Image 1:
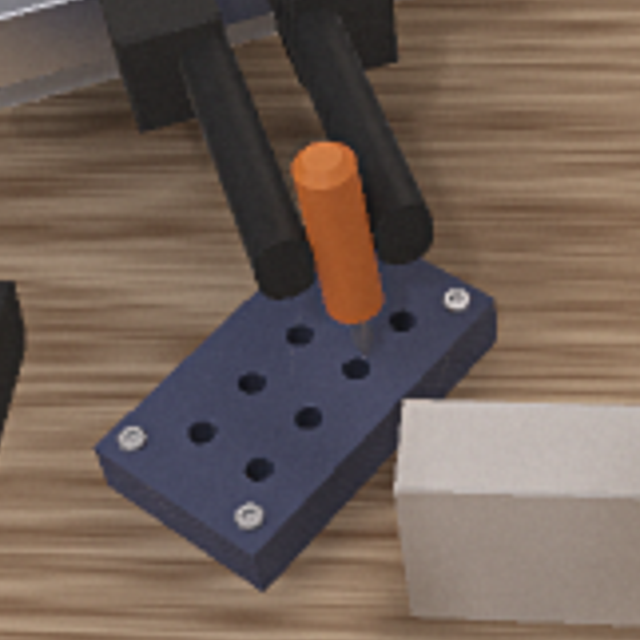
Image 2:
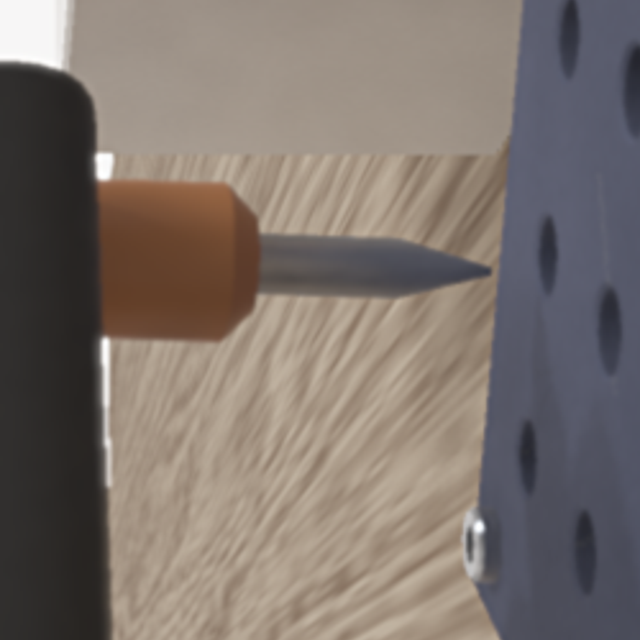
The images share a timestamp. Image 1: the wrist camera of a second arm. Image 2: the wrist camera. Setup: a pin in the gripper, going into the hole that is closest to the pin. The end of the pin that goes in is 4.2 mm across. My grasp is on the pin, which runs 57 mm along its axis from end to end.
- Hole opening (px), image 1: (356, 368)
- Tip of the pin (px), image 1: (367, 357)
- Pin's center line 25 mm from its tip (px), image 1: (349, 276)
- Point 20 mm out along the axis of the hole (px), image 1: (346, 304)
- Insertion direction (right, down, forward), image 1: [0.07, 0.59, 0.80]
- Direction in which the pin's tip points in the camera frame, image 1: [0.12, 0.58, 0.81]
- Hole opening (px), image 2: (545, 255)
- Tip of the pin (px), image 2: (490, 271)
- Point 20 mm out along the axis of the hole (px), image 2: (240, 255)
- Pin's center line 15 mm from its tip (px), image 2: (267, 264)
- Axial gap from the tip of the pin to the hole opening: 3.0 mm
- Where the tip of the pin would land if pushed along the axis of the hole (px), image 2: (536, 271)
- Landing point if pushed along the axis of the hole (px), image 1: (368, 366)
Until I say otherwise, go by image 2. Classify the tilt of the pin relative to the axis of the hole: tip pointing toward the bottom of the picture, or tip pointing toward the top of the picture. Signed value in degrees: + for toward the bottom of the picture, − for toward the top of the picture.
2
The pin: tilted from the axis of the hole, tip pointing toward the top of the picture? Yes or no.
No
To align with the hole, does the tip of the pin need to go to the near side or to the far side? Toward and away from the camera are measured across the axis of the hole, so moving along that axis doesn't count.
Near side
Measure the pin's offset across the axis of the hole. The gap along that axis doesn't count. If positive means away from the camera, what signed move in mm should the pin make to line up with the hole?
-2.2 mm
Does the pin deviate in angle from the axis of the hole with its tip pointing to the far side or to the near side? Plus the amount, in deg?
Far side, 2°
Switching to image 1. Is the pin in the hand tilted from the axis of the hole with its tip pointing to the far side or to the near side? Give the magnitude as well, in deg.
Far side, 1°
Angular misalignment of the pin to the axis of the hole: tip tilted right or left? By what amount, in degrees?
Right, 3°
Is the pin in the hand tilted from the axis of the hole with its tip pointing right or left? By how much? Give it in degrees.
Right, 3°
